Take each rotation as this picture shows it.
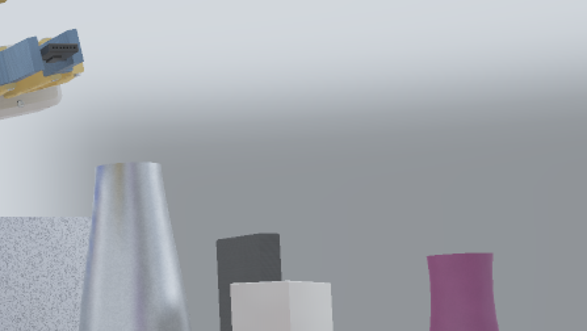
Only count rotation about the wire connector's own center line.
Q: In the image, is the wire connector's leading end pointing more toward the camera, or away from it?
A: toward
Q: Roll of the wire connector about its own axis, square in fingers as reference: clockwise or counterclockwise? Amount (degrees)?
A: 11° clockwise
